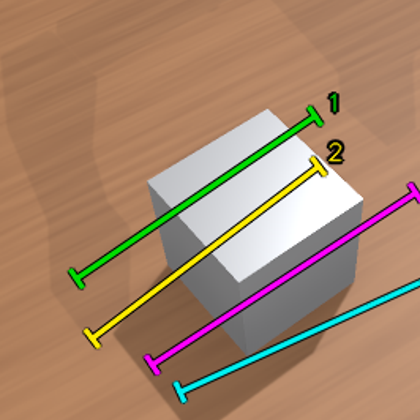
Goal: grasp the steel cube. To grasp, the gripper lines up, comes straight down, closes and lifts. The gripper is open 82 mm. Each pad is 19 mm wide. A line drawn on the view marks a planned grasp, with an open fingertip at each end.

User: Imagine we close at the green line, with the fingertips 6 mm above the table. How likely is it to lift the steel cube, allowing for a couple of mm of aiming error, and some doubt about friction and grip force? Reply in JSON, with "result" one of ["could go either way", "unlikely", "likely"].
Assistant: {"result": "unlikely"}
